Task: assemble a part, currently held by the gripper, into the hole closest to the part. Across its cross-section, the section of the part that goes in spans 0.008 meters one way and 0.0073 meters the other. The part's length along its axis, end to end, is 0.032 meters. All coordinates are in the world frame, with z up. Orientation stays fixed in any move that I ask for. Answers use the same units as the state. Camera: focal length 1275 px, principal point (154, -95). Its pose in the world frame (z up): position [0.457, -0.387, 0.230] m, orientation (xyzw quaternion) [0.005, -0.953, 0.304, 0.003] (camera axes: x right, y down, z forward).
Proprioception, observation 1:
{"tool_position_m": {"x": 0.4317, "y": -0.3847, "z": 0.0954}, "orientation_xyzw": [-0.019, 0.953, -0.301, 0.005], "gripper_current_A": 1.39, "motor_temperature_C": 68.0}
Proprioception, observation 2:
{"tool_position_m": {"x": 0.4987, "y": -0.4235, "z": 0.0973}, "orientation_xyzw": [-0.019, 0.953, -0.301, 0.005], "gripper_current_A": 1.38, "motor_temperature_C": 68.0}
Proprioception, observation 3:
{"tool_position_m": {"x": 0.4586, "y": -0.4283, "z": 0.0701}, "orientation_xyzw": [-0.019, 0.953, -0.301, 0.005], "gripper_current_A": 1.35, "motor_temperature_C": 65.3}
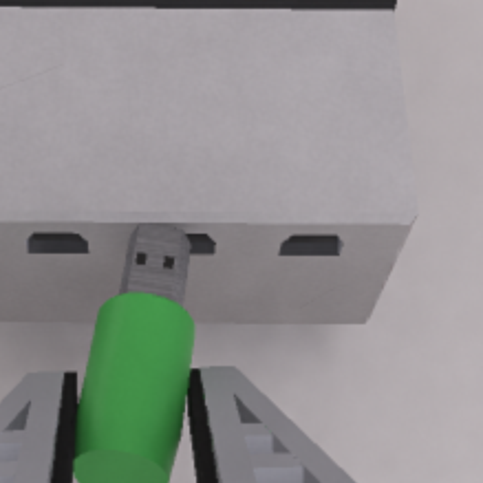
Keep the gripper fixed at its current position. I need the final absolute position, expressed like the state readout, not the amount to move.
{"x": 0.4586, "y": -0.4283, "z": 0.0701}
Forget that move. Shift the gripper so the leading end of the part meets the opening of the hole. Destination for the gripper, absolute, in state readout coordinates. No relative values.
{"x": 0.4553, "y": -0.4298, "z": 0.0652}
